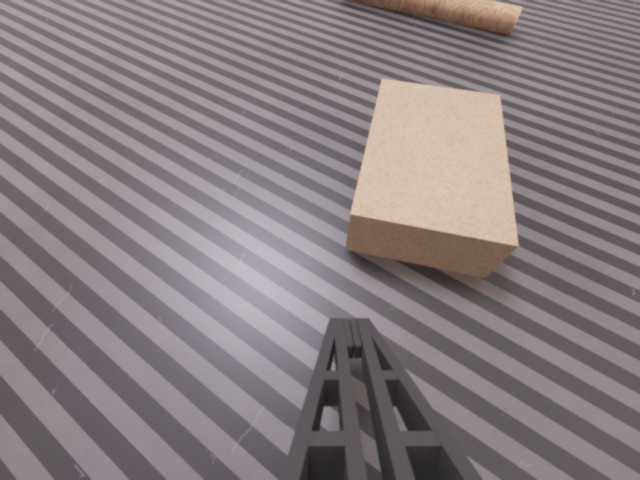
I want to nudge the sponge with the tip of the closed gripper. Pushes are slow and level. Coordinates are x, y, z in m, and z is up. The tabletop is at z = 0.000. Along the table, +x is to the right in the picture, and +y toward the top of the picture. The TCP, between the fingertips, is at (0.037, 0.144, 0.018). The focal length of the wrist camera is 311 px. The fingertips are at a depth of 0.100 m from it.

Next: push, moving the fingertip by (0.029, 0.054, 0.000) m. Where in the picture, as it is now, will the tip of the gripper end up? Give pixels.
(412, 196)

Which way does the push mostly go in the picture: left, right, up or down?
up

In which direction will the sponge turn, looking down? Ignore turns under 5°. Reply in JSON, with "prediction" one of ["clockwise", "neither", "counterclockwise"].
{"prediction": "neither"}

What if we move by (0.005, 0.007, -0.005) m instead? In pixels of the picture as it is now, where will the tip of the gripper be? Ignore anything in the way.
(361, 310)
